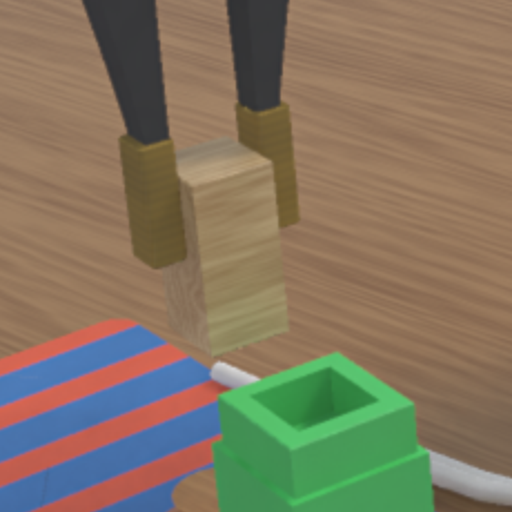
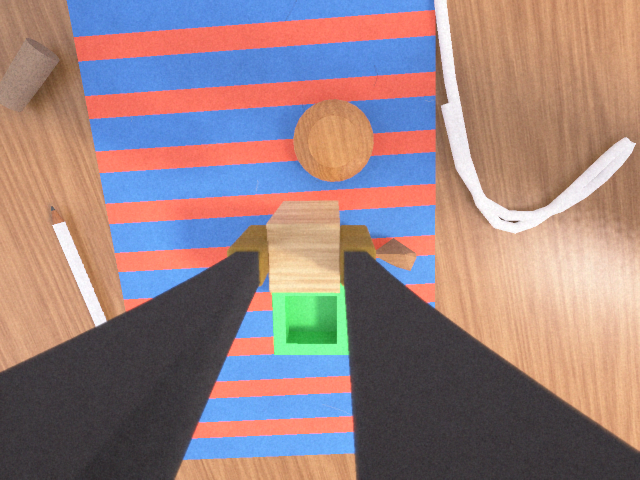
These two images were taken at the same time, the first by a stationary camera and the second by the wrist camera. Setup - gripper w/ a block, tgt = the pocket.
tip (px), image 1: (228, 329)
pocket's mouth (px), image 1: (314, 398)
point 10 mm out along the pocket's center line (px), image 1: (311, 361)
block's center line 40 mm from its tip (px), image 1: (212, 183)
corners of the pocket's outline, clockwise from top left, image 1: (249, 395), (329, 366), (380, 400), (298, 431)
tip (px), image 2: (311, 227)
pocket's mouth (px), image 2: (311, 320)
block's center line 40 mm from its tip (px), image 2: (305, 253)
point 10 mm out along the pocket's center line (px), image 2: (310, 330)
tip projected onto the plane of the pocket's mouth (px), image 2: (311, 226)
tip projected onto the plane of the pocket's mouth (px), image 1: (229, 335)
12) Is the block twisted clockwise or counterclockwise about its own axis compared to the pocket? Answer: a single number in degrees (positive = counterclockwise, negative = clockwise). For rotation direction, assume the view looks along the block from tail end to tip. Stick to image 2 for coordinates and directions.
0
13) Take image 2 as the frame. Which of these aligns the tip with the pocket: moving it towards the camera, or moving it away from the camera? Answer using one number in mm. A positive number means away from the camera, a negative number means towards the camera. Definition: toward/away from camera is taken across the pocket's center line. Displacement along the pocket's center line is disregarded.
41.7
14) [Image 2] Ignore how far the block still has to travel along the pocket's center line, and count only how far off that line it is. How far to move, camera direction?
41.7 mm away from the camera.
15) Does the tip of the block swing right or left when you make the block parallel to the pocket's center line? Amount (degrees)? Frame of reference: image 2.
0°
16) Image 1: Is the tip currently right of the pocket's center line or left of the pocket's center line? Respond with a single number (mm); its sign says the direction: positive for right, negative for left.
-19.1
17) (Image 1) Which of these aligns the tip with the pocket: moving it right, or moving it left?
right
